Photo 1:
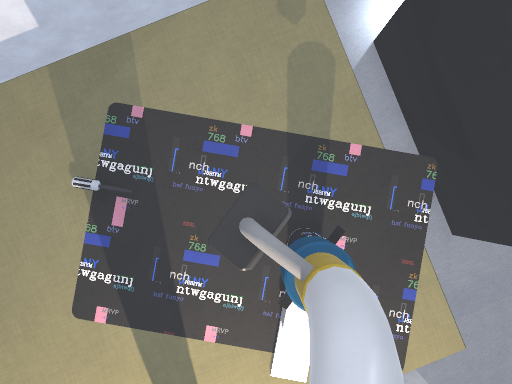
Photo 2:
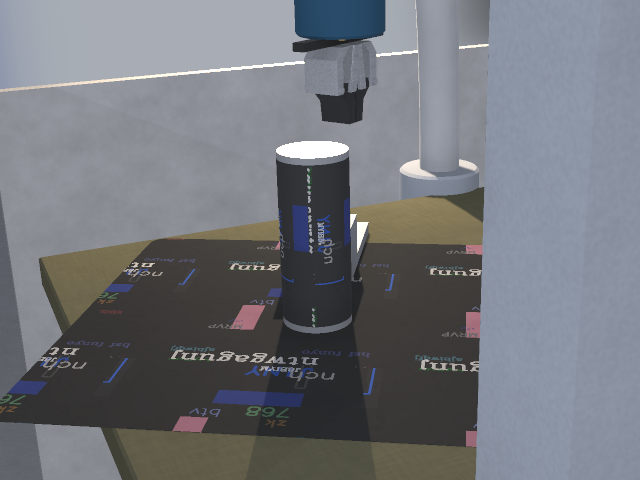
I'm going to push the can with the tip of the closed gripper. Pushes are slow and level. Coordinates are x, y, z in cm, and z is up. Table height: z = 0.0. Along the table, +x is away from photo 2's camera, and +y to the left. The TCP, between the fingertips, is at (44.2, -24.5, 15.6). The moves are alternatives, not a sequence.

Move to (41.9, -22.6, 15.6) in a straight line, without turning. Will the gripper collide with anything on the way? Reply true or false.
false

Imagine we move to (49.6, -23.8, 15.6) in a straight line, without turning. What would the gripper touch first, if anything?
Nothing
